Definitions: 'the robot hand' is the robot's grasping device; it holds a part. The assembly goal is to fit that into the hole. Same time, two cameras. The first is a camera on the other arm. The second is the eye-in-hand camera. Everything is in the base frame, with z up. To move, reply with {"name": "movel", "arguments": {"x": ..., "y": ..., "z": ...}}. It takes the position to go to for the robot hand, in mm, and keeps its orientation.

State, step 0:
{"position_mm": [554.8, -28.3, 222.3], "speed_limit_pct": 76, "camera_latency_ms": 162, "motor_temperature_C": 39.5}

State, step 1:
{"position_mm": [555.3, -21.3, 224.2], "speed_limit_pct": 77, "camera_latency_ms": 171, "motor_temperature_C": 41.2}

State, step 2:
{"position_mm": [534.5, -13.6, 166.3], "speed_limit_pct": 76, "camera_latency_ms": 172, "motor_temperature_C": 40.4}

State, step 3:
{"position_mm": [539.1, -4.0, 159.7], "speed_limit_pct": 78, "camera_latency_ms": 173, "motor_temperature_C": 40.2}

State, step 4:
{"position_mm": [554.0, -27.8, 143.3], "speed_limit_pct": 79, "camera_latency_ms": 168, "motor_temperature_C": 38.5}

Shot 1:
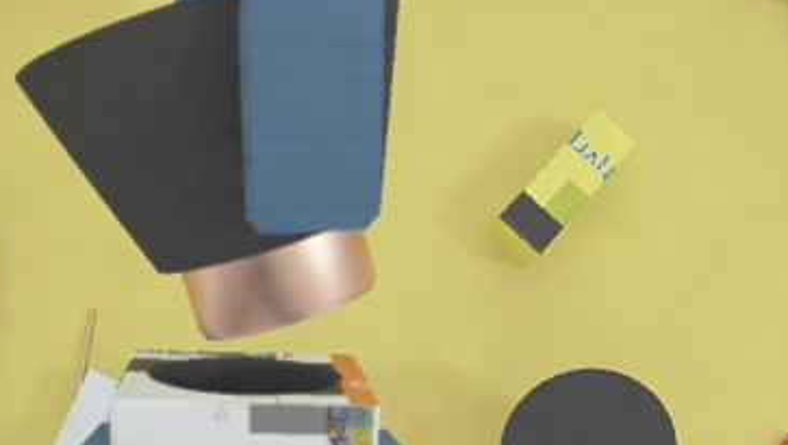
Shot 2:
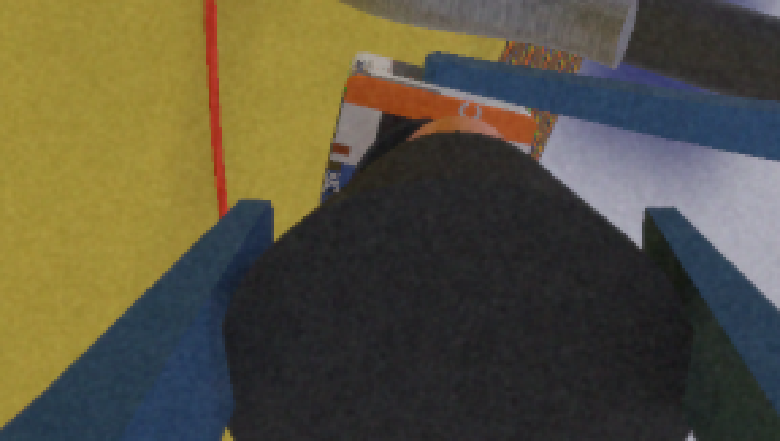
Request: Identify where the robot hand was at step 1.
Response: [555.3, -21.3, 224.2]

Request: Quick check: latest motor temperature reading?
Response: 38.5 C
